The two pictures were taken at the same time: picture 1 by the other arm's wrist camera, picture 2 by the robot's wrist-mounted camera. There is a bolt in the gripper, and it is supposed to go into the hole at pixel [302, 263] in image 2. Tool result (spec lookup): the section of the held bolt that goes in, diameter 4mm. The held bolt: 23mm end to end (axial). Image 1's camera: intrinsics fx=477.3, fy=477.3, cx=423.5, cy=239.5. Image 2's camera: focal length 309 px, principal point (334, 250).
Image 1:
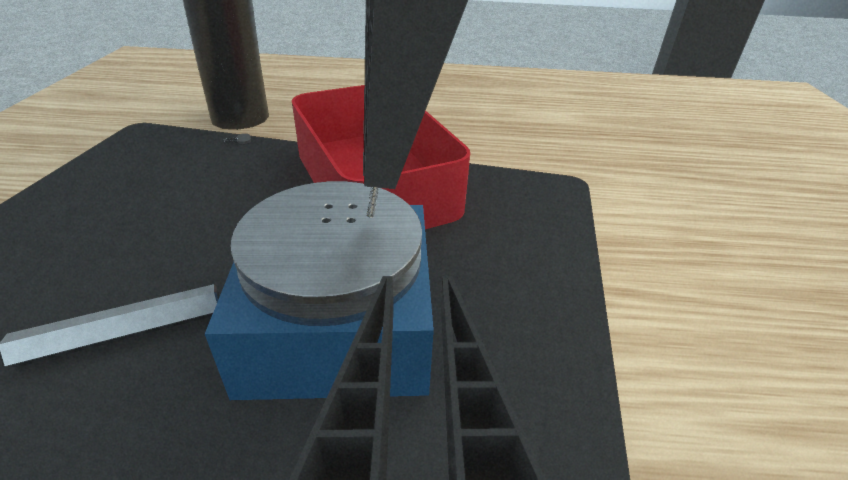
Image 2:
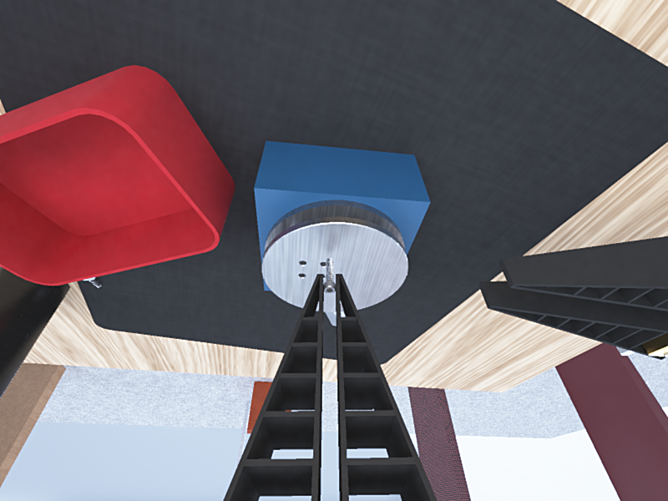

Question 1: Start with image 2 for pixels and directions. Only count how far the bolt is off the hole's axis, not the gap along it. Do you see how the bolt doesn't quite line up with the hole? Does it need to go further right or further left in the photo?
It needs to go further left.
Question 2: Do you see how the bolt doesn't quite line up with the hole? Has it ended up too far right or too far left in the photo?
It's ended up too far right.
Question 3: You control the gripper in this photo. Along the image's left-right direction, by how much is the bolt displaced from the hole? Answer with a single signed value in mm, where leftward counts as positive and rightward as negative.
-15.6 mm
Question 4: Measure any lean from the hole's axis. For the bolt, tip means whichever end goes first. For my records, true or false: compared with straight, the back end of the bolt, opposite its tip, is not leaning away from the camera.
True
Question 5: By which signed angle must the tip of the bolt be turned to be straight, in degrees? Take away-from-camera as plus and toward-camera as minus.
-10°
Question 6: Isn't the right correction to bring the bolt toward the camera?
No
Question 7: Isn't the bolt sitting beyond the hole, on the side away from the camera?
No
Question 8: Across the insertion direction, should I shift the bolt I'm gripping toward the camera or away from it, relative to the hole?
I should shift it away from the camera.
